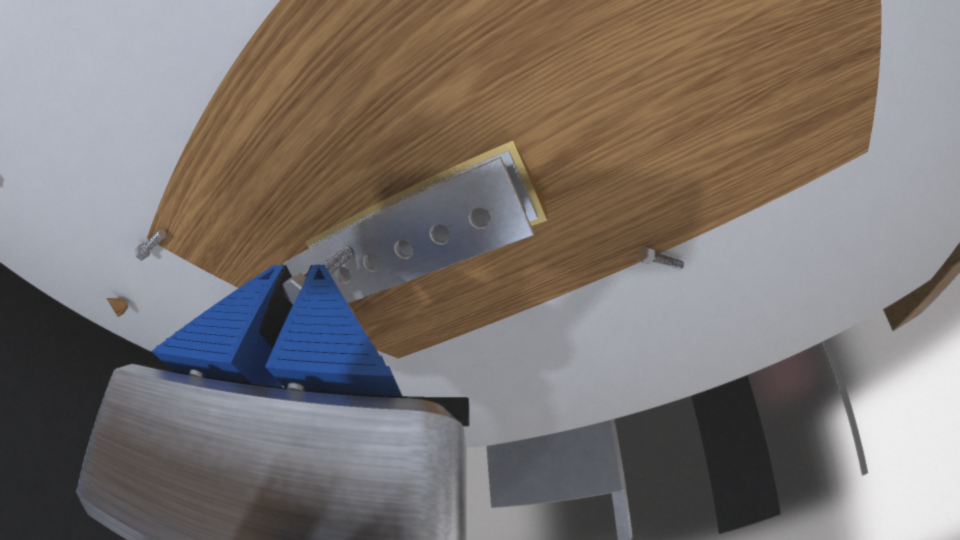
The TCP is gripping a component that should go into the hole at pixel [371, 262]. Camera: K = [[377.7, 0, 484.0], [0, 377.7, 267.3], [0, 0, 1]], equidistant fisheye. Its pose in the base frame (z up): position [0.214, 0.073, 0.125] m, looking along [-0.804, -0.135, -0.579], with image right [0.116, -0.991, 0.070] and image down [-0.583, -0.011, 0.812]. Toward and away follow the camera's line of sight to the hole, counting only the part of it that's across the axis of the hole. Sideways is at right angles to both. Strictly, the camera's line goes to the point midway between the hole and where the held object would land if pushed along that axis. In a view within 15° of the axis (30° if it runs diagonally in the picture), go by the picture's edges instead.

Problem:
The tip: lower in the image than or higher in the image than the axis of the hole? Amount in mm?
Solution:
9.9 mm higher
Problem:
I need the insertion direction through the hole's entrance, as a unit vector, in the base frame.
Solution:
[-0.47, -0.31, -0.83]
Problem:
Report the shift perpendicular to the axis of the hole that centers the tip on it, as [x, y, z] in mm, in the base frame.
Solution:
[-1.7, -10.3, 4.8]
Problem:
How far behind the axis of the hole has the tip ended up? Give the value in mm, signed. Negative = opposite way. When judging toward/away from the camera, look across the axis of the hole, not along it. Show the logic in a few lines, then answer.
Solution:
Tip at (346, 252), hole at (371, 262)
Gap along the axis ≈ 2.1 mm
Pushed straight in, it lands at (348, 251)
Its miss has a component of 10.9 px away from the viewer
Scale that way ≈ 1.89 px/mm
Offset = 10.9 / 1.89 = 5.8 mm
=> 5.8
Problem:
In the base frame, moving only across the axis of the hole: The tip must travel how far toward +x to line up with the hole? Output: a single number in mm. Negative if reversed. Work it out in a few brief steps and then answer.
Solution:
Move toward the bottom of the picture ≈ 9.9 mm, along [-0.57, -0.62, 0.55]
Move away from the viewer ≈ -5.8 mm, along [-0.68, 0.72, 0.11]
x: 9.9 × -0.57 + -5.8 × -0.68 = -1.7 mm
=> -1.7
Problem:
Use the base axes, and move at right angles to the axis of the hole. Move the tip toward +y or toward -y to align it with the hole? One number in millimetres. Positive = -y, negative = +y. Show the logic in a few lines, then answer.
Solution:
Move toward the bottom of the picture ≈ 9.9 mm, along [-0.57, -0.62, 0.55]
Move away from the viewer ≈ -5.8 mm, along [-0.68, 0.72, 0.11]
y: 9.9 × -0.62 + -5.8 × 0.72 = -10.3 mm
=> 10.3
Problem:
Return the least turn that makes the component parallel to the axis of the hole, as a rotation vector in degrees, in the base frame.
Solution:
[0, 0, 0]
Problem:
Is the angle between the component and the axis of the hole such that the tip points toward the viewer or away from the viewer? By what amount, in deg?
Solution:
0°
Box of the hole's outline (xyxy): [363, 254, 379, 270]
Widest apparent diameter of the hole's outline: 17 px
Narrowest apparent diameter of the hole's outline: 14 px
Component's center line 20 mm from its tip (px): (320, 272)
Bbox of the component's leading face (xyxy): [340, 246, 352, 259]
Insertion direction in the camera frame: [0.19, -0.40, 0.90]
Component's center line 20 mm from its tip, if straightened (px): (320, 272)
